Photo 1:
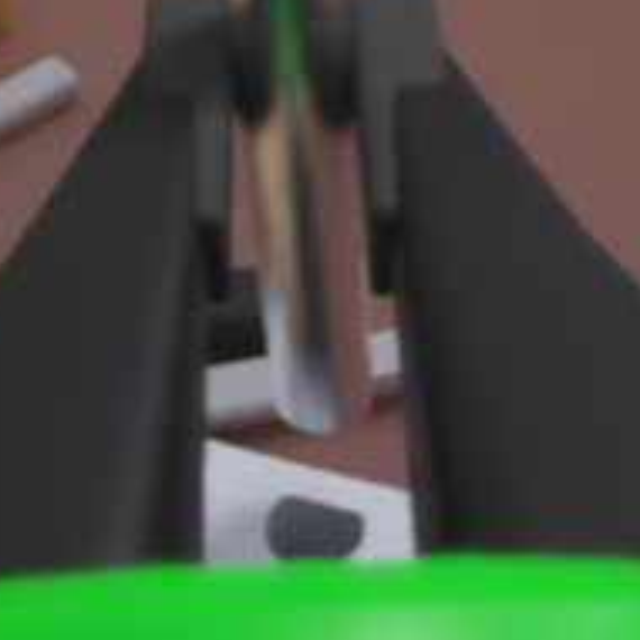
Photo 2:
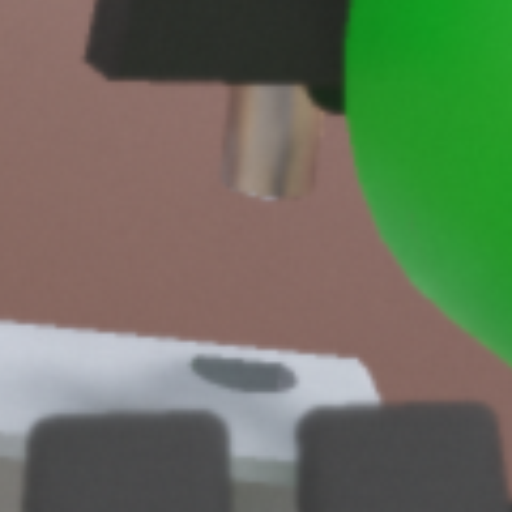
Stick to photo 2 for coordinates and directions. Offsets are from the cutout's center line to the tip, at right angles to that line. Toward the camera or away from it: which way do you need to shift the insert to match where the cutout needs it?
Toward
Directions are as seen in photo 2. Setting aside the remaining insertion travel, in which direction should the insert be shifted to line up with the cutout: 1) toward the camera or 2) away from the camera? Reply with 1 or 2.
1
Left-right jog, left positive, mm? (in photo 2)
-1 mm
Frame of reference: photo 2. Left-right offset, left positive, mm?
1 mm
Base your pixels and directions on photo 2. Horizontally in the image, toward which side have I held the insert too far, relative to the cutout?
The left.
